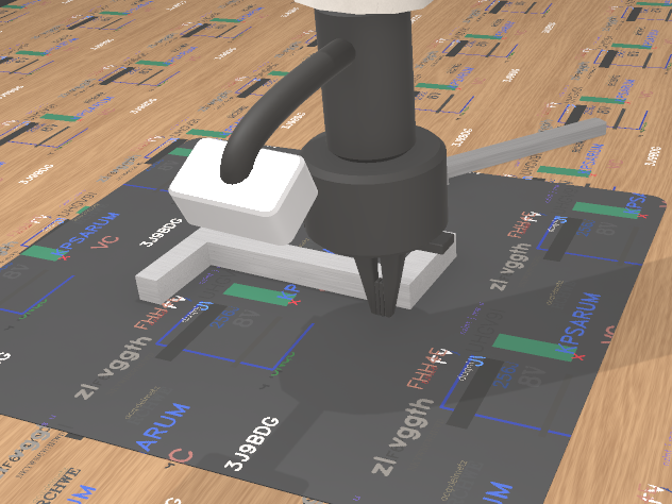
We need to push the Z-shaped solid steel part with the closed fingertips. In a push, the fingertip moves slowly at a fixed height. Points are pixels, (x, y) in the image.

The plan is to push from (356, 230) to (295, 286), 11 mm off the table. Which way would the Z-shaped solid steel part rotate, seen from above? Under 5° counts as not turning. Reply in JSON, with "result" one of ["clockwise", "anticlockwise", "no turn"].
{"result": "clockwise"}
